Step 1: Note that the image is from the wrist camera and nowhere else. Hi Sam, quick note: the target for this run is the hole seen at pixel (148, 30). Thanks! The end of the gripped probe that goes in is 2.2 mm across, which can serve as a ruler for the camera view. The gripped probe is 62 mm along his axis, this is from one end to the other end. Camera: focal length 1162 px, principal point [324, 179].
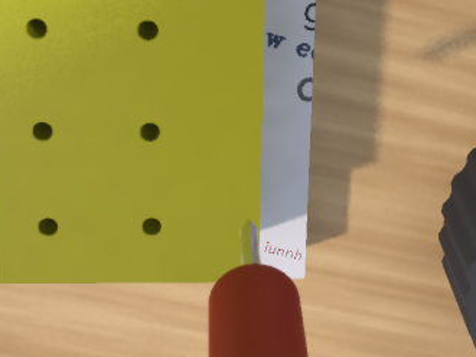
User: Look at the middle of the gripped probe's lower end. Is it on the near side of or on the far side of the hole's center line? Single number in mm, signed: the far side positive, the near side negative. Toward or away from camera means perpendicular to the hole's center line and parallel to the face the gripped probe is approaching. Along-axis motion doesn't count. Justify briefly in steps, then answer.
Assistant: Tip at [248, 220], hole at [148, 30]
Gap along the axis ≈ 9.1 mm
Pushed straight in, it lands at [246, 189]
Its miss has a component of 156.0 px to the far side
Scale that way ≈ 7.45 px/mm
Offset = 156.0 / 7.45 = 20.9 mm
Answer: 20.9
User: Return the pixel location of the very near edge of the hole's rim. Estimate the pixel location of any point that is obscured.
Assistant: [148, 20]
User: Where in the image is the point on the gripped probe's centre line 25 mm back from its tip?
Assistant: [255, 325]
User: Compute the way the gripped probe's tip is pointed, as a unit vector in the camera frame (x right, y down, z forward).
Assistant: [-0.09, -0.40, 0.91]
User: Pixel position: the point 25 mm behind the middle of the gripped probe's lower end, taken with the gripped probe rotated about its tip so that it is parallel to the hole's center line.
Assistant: [255, 325]
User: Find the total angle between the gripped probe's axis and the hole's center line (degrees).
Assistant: 0°
